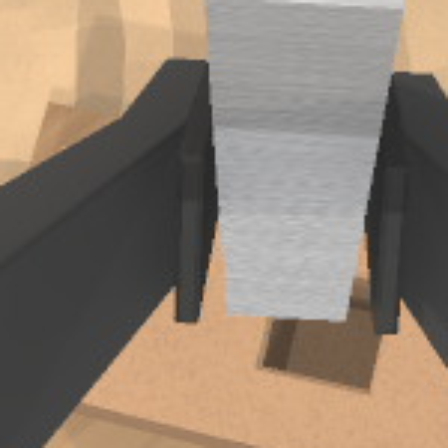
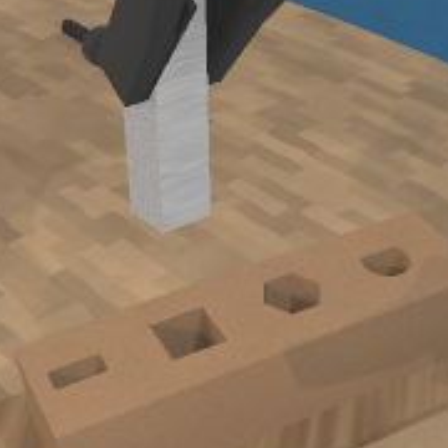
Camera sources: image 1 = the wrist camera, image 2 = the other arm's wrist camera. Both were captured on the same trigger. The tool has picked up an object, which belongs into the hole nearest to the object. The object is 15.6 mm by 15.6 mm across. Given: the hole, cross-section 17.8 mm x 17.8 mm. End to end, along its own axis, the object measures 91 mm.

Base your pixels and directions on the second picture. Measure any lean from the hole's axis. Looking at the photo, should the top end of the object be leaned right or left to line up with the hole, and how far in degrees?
Left, 1.9°
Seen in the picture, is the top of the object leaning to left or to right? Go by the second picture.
right
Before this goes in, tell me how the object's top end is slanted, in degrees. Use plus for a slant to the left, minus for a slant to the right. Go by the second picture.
-1.9°
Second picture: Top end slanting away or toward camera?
away
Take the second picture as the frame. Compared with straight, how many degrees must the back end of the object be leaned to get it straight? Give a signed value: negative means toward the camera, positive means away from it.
-8.0°
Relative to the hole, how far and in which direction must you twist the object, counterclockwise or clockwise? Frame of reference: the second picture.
Twist it 11.1° clockwise.
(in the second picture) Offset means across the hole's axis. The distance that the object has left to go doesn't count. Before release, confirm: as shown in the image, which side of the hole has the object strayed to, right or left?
Left
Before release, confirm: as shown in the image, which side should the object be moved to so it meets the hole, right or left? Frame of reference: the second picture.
Right
